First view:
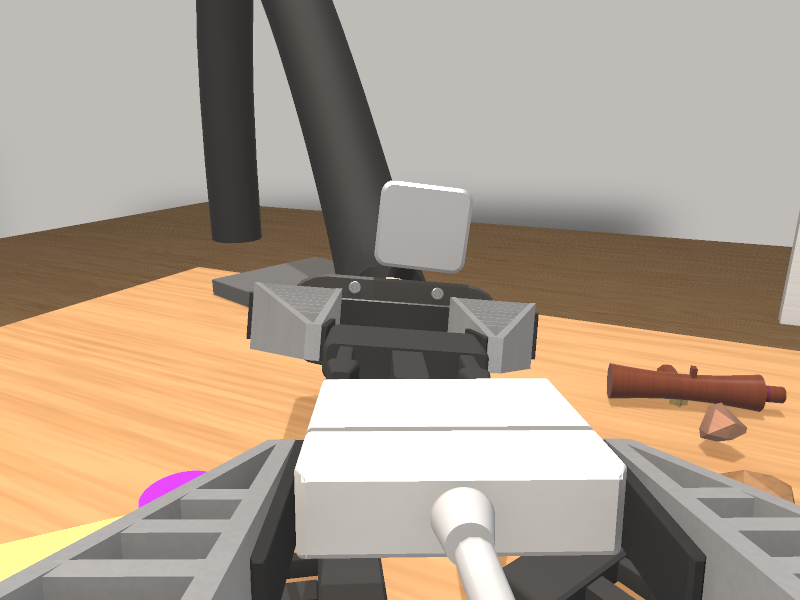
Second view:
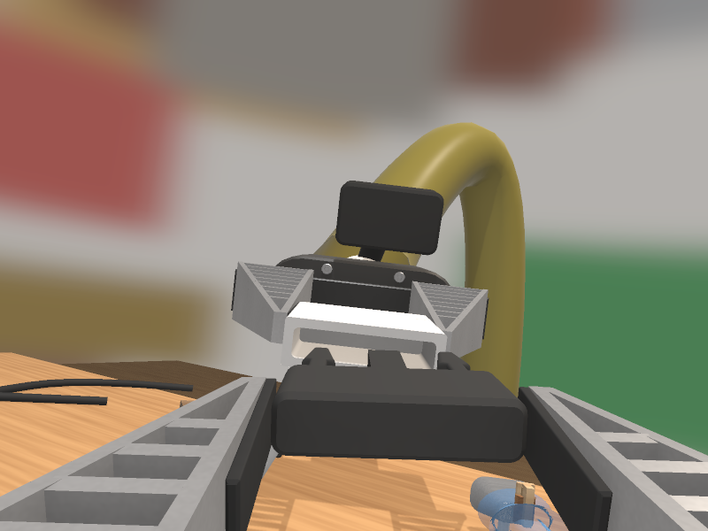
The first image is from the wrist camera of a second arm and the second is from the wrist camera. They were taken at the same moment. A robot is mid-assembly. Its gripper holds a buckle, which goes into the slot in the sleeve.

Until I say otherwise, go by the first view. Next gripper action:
Turn the buckle 4° clockwise, as seen from its tail end. Shift the buckle 4.2 mm right. Then slide it straight in.

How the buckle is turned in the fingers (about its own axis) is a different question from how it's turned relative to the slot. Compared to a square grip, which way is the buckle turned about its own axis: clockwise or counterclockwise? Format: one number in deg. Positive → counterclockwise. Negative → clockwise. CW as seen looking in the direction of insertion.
0
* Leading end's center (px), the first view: (410, 394)
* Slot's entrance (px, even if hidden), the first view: (436, 412)
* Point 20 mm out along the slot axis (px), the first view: (427, 379)
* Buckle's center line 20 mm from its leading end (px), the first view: (406, 367)
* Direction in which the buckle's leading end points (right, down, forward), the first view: [0.03, 0.16, -0.99]
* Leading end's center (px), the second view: (382, 365)
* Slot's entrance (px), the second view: (363, 350)
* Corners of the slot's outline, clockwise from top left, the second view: (294, 326), (437, 342), (433, 373), (290, 357)
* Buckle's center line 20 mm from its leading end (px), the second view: (389, 390)
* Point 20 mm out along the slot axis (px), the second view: (366, 368)
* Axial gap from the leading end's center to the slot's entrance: 11.9 mm
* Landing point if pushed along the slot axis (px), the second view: (379, 354)
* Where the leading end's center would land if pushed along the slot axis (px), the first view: (413, 415)

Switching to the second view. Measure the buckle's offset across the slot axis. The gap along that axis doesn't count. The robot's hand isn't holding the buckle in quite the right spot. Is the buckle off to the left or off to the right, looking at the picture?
It's off to the right.

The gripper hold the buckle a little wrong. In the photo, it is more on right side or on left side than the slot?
Right side

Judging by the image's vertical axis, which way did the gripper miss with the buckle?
Down
